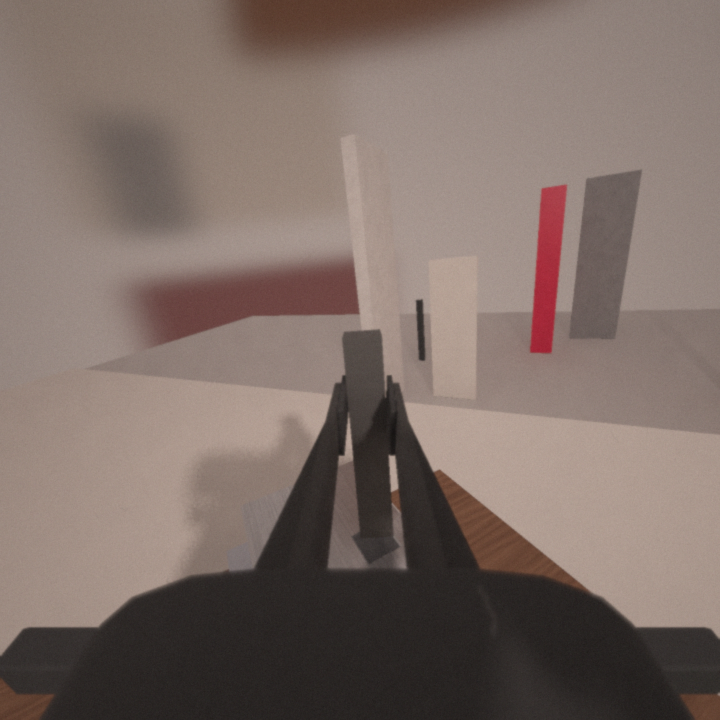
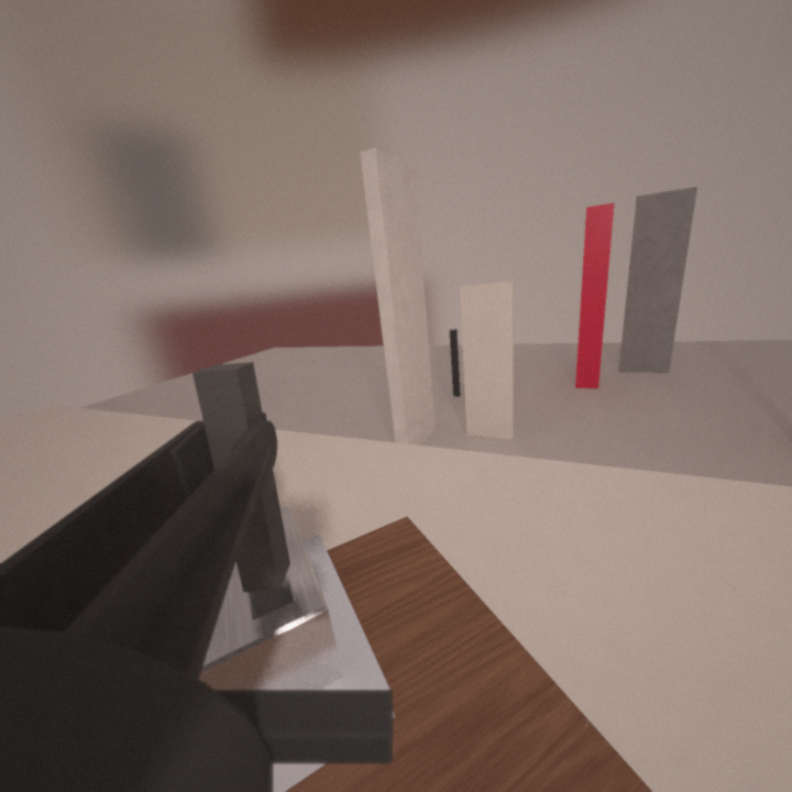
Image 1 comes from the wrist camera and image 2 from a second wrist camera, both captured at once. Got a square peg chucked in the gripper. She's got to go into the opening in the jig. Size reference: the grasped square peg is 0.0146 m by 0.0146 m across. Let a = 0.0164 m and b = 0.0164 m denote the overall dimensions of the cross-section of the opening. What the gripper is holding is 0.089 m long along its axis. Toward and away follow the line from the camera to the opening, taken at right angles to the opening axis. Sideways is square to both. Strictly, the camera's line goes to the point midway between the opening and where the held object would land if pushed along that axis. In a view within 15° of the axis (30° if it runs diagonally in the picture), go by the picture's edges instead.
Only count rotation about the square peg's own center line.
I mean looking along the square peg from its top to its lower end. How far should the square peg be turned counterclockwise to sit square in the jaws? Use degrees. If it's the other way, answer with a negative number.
-1.1
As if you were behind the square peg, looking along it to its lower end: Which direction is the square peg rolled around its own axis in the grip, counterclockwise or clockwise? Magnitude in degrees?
counterclockwise, 1.1°
